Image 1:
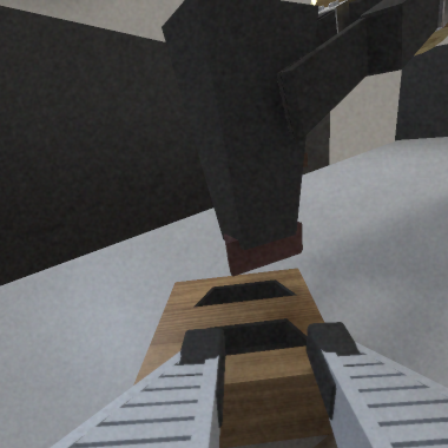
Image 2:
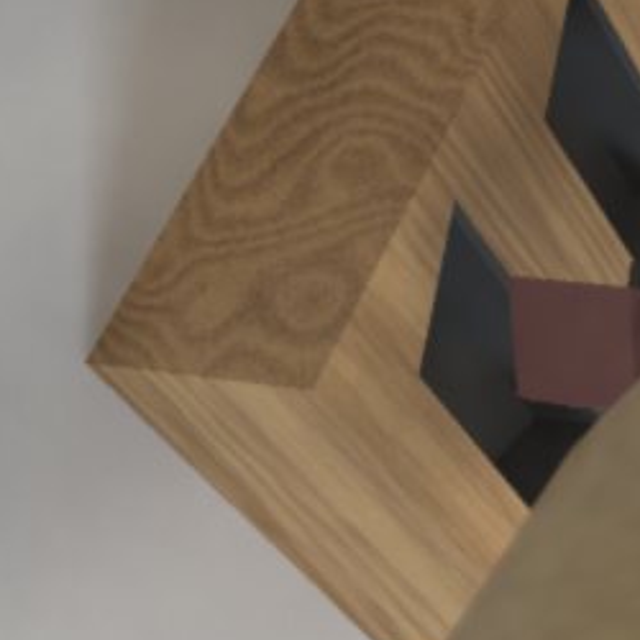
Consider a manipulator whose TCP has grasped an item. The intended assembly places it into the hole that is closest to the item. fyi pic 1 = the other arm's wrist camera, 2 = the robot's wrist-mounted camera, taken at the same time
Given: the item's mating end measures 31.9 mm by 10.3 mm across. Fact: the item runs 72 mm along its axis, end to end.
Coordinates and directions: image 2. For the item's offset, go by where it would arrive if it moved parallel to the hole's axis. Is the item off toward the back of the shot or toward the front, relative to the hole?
Toward the front
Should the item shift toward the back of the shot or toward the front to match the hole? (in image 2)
Toward the back
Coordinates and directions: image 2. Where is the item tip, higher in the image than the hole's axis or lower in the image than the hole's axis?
Higher
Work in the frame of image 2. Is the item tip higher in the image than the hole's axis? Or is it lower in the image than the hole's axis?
Higher
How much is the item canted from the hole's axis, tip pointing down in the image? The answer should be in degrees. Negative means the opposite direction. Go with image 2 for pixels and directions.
0
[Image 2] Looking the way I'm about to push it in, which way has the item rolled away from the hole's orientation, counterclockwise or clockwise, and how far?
Counterclockwise, 28°.
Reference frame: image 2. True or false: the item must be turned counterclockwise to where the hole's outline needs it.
False
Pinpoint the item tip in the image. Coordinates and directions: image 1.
(261, 260)
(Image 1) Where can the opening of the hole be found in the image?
(244, 291)
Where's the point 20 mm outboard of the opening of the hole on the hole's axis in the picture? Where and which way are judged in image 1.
(238, 243)
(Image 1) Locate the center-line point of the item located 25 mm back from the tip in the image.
(255, 193)
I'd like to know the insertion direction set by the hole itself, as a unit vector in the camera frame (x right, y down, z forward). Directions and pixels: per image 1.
[0.09, 0.89, 0.44]
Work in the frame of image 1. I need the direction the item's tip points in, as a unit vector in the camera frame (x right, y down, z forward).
[0.09, 0.89, 0.44]
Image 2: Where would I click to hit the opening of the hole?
(512, 384)
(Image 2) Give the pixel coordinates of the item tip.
(590, 351)
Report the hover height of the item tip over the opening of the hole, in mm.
12.4
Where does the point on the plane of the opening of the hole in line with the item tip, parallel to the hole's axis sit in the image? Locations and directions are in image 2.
(477, 339)
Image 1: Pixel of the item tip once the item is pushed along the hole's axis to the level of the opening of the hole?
(264, 289)
